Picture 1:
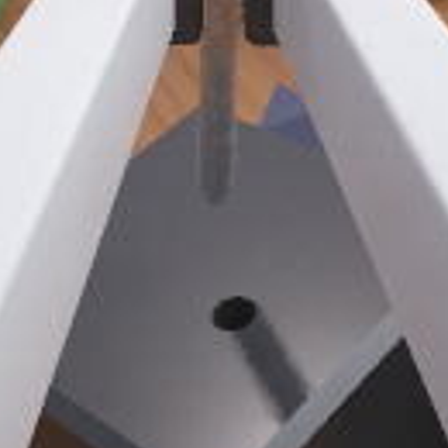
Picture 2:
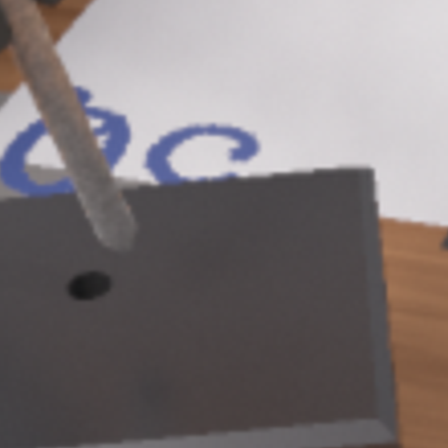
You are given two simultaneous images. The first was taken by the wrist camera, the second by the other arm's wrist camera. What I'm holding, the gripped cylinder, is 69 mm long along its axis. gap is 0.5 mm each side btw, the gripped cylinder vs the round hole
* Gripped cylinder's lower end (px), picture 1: [216, 201]
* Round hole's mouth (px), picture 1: [233, 313]
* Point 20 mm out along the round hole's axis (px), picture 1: [196, 156]
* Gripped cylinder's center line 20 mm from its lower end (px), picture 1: [218, 42]
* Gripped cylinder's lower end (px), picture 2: [124, 248]
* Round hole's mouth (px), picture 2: [89, 285]
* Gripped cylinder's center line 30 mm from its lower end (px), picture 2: [19, 20]
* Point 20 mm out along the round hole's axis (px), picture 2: [53, 127]
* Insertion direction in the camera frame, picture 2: [0.05, 0.73, 0.68]
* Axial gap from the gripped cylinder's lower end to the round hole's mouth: 0.8 cm
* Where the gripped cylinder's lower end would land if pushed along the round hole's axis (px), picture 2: [138, 312]
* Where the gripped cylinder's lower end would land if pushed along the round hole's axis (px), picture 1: [231, 263]
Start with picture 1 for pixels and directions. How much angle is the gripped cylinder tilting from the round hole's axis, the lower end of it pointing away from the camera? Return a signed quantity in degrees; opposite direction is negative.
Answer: 2
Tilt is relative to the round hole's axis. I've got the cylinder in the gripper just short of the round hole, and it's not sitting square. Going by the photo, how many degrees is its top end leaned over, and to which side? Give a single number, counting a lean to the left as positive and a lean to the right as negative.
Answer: -12°
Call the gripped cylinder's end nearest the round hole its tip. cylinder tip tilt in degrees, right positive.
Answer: -12
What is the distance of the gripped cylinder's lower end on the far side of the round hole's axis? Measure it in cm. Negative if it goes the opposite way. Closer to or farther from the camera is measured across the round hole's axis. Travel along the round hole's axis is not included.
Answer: 0.8
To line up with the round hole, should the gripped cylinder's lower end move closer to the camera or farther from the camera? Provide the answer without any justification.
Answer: Closer
